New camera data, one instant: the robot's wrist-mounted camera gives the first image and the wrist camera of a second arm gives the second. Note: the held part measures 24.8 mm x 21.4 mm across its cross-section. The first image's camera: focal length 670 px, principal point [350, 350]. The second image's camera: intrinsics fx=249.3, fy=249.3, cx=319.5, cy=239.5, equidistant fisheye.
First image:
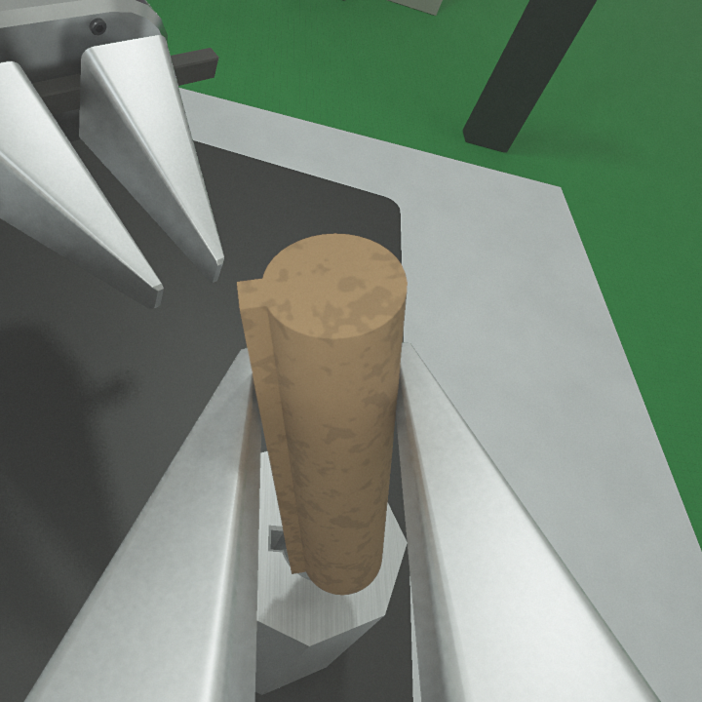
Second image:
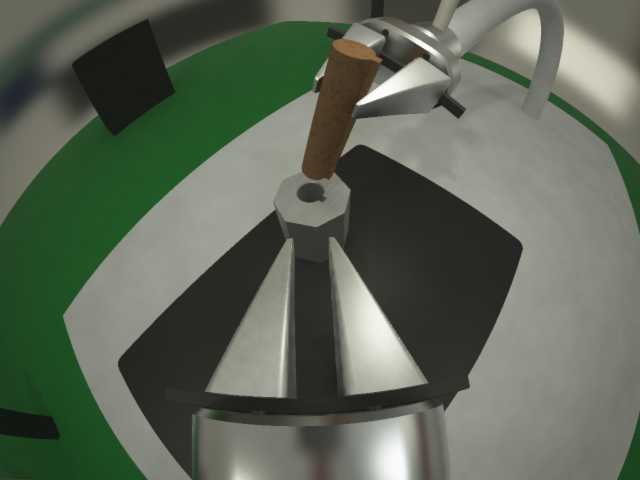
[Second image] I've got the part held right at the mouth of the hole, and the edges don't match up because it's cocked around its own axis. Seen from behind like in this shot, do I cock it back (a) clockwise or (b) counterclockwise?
a
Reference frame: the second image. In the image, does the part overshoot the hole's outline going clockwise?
No.
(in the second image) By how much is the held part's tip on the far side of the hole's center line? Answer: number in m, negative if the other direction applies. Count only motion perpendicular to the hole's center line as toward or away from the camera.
0.0084
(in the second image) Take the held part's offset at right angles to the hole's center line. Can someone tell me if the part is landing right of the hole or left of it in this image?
It's landing right of it.
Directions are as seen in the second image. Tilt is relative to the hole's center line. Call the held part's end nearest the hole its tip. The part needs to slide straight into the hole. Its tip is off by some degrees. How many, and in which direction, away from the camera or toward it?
13 degrees, away from the camera.
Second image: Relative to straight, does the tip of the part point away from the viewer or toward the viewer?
away
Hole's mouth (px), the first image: [319, 542]
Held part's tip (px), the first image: [342, 554]
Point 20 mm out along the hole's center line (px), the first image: [339, 513]
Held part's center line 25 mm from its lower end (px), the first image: [341, 514]
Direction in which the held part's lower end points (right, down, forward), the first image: [0.00, 0.62, 0.78]
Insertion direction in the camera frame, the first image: [-0.31, 0.60, 0.73]
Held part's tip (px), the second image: [315, 168]
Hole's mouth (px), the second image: [310, 191]
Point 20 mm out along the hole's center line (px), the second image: [308, 173]
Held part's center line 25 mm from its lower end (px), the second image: [321, 148]
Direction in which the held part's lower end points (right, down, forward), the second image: [-0.19, 0.34, 0.92]
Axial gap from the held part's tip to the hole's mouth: 0.0164 m
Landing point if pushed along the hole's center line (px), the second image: [316, 183]
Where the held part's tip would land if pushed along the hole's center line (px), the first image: [325, 576]
